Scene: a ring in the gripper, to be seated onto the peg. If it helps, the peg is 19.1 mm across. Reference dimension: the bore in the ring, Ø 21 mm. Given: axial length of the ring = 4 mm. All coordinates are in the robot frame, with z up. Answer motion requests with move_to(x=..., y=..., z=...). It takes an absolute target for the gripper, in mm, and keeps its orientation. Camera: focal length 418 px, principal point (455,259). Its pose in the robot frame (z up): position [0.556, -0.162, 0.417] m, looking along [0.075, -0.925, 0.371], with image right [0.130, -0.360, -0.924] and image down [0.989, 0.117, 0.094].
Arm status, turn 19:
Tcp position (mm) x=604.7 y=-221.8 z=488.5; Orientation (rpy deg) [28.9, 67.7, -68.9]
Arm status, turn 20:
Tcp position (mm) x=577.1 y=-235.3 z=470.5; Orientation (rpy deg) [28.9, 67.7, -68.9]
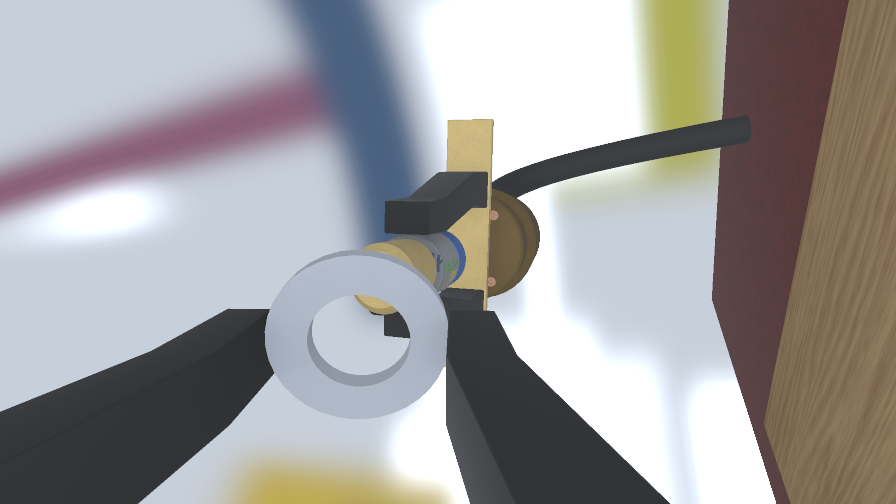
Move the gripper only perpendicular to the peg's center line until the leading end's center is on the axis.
move_to(x=568.1, y=-234.9, z=473.5)
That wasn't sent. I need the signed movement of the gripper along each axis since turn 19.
x=-27.6 y=-13.5 z=-18.0
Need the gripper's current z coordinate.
470.5 mm
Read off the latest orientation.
[28.9, 67.7, -68.9]
